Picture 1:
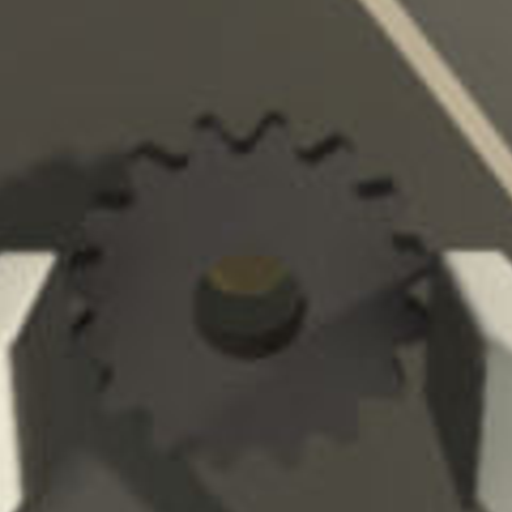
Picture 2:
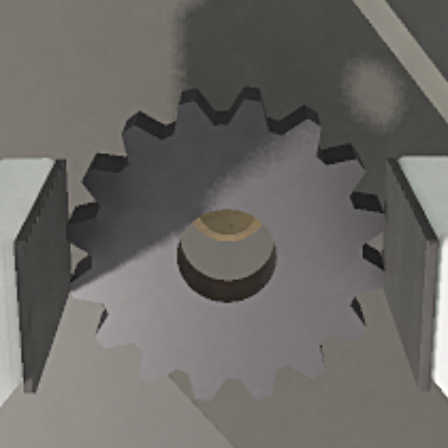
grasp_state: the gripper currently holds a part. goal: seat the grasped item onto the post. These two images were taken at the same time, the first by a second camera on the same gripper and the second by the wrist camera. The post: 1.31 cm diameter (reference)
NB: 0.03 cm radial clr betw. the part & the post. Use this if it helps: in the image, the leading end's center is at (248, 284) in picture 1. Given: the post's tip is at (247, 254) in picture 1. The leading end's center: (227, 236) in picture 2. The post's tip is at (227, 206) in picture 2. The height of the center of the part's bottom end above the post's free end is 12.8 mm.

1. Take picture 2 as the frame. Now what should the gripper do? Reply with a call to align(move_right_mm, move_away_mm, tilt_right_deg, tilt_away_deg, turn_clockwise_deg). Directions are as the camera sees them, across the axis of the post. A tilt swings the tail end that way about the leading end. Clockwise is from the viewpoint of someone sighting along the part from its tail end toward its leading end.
align(0.0, -0.1, 0, 0, 0)

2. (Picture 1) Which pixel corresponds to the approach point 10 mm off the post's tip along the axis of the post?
(247, 278)

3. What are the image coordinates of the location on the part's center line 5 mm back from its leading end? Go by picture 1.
(248, 298)

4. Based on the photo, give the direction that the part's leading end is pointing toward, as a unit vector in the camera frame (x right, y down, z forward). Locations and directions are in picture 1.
[-0.02, -0.32, 0.95]

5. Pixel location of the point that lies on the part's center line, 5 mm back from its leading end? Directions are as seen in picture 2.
(227, 248)

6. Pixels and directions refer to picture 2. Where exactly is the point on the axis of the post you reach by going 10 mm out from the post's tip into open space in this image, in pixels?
(227, 228)

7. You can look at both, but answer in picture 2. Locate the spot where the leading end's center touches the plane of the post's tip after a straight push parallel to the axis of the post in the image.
(227, 206)

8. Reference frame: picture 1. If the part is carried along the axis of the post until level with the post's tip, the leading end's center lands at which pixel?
(247, 253)

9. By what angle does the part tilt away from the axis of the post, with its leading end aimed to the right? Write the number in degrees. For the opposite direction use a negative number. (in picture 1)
0

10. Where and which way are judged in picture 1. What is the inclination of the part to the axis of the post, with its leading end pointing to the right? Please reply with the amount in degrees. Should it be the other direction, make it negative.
0
